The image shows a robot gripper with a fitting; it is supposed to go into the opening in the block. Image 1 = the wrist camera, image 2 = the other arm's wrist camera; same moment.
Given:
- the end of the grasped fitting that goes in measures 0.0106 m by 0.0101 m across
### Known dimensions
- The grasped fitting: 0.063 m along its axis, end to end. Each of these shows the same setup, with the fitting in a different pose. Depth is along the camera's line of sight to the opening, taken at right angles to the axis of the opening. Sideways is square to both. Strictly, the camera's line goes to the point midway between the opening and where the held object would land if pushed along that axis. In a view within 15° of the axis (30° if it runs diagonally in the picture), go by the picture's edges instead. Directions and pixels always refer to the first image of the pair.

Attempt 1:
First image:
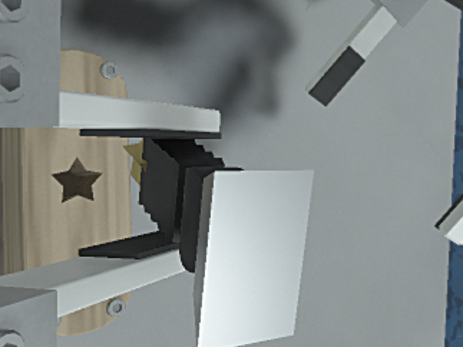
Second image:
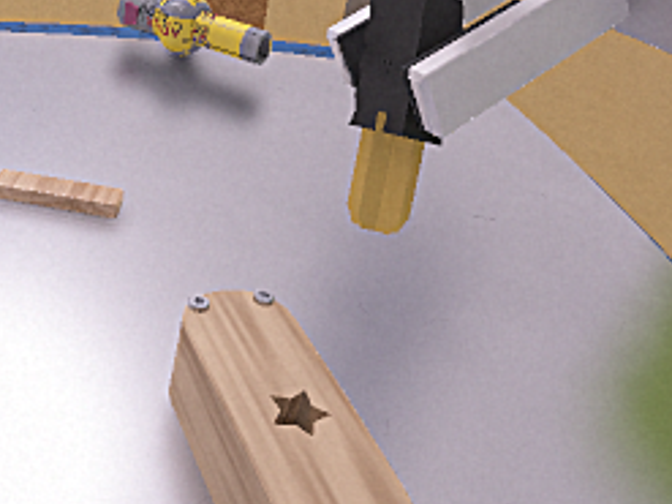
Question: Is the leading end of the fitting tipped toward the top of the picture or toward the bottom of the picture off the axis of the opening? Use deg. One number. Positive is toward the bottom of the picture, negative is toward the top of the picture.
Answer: -16.4

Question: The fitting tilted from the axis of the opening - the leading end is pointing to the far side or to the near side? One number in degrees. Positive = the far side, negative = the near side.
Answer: +13.1

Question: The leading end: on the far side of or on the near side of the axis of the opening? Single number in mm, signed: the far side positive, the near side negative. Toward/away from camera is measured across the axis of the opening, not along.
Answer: +0.7

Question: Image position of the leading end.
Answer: [144, 151]

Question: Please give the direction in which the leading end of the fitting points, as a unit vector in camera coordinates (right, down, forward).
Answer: [-0.57, -0.21, 0.80]

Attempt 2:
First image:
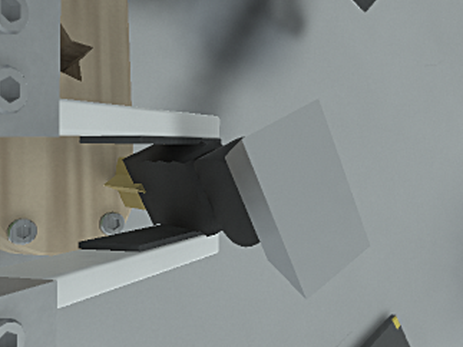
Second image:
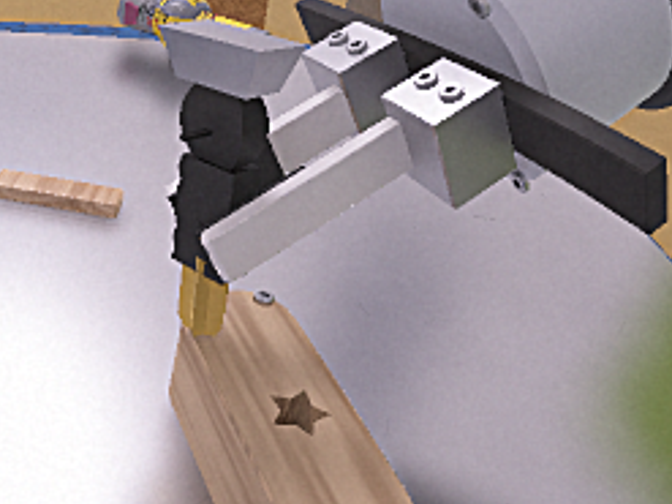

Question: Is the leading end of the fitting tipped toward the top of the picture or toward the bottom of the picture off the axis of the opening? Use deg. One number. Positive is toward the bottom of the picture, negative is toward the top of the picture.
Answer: -6.3

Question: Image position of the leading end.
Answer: [124, 180]

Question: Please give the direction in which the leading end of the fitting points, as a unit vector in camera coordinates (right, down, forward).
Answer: [-0.72, 0.01, 0.69]

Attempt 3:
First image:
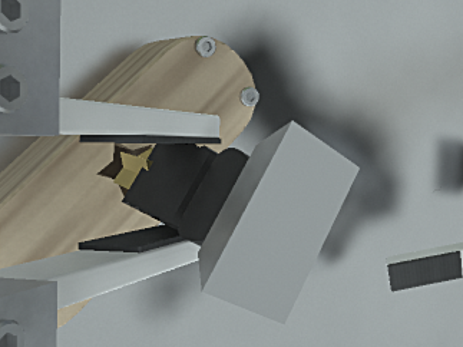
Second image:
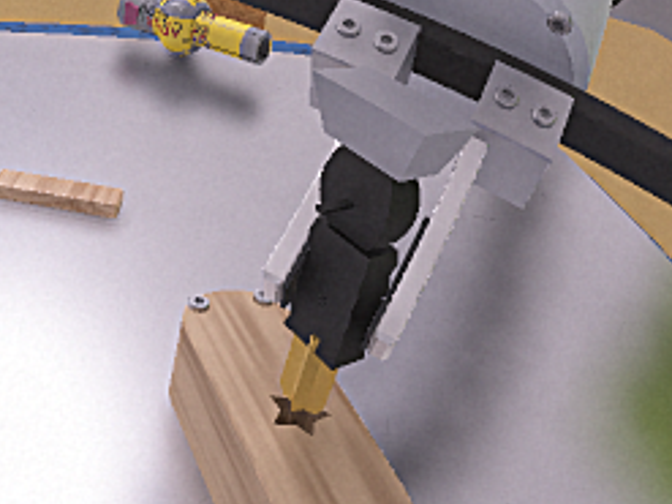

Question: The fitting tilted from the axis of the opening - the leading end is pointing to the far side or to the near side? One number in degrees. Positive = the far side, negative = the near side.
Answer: +0.5

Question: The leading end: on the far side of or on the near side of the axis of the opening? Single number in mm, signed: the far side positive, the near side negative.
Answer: 0.0

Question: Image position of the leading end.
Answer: [133, 168]

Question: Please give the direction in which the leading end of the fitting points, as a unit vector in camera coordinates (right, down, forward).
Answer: [-0.65, -0.08, 0.75]

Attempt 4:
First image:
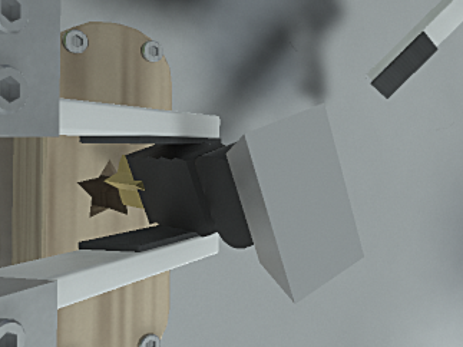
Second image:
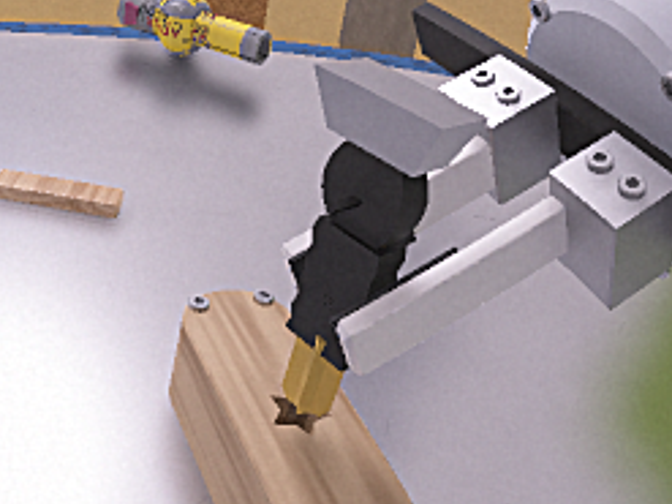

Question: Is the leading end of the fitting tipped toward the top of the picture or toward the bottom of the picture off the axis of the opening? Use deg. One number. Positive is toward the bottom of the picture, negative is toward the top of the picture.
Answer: -0.5

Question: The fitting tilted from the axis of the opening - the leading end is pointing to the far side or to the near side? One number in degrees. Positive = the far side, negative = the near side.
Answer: +0.3

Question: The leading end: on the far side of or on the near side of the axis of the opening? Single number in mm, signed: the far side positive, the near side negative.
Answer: +0.9

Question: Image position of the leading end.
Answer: [125, 178]

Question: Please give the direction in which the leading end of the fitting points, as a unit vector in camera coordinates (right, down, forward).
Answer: [-0.72, 0.00, 0.70]

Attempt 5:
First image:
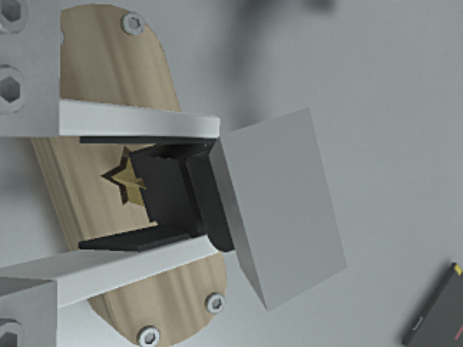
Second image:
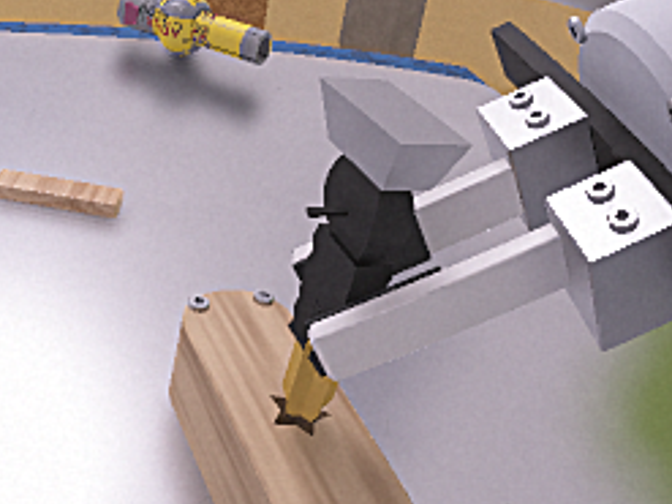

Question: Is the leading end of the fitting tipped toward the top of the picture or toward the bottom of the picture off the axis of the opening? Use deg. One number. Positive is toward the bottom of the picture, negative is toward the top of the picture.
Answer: 0.0

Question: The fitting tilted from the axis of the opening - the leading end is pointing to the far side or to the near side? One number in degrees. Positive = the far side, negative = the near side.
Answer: 0.0

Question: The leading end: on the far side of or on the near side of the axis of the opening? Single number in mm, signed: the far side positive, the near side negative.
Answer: -0.4

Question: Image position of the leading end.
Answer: [133, 176]

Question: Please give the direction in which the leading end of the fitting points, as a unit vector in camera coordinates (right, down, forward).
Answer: [-0.66, -0.02, 0.75]

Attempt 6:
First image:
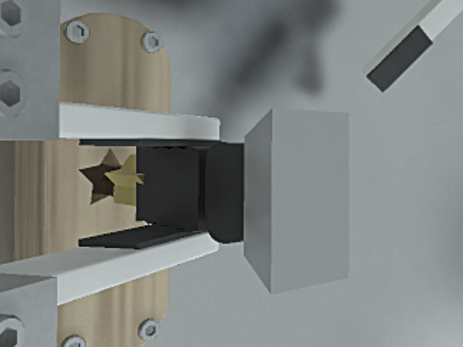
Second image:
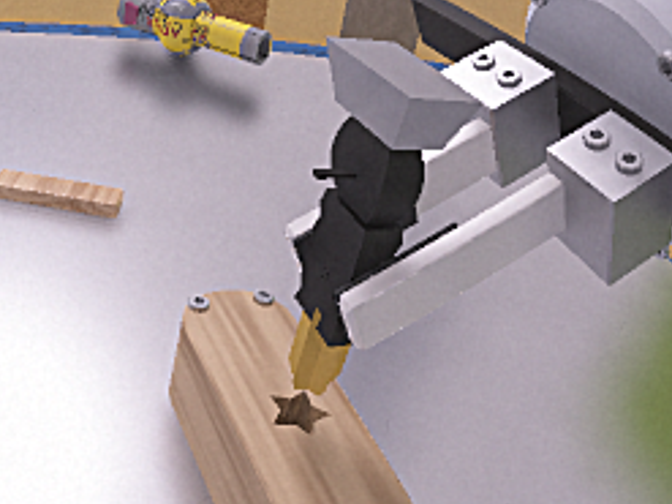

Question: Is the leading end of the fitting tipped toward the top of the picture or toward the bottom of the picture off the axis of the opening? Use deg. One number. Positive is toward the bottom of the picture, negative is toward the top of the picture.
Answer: 0.0

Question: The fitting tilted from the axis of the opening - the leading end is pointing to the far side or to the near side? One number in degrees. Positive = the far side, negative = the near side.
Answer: 0.0

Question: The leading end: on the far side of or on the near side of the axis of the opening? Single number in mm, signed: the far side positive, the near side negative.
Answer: 0.0

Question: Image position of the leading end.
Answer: [124, 179]

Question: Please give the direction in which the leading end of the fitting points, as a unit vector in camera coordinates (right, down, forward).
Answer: [-0.72, 0.01, 0.69]
